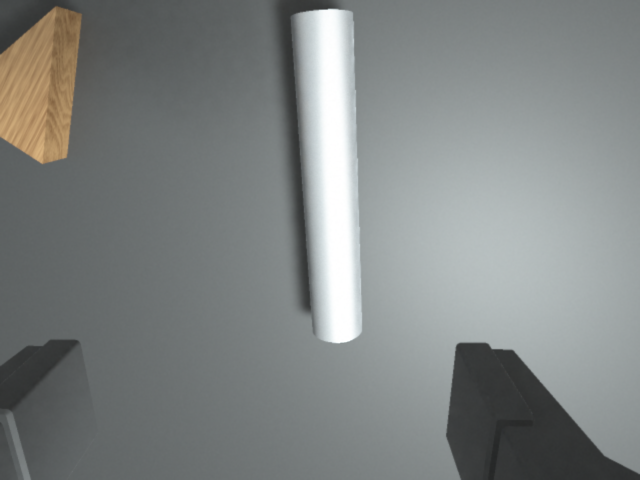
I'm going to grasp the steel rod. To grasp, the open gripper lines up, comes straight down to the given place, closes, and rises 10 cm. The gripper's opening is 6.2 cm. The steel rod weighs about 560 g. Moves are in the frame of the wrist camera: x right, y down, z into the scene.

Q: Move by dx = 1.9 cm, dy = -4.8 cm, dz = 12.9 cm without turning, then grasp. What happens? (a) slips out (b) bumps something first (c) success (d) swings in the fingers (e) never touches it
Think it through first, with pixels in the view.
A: Open fingertips: (274, 191) and (408, 191)
Their height above the table: 1.0 cm
Way in: clear.
The fingers overlap it by 1.5 cm from their tips.
Width at the pads: 2.5 cm
Once gripped, the pads press on it head-on.
Weight: about 560 g
Center of mass: (330, 189), 0.1 cm horizontally from the middle of where it's gripped
The pads can hold that.
Answer: c

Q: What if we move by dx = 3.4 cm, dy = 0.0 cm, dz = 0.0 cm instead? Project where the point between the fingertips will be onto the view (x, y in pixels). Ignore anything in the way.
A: (463, 389)

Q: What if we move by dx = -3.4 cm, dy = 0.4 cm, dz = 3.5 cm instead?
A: (149, 356)

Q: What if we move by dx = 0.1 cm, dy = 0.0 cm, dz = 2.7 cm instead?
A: (287, 350)

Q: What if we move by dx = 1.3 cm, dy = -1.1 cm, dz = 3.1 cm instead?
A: (336, 299)

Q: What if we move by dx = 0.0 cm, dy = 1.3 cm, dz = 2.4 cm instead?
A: (281, 409)

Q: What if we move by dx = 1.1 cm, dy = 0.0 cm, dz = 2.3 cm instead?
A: (328, 354)

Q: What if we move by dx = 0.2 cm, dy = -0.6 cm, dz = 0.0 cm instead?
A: (283, 355)
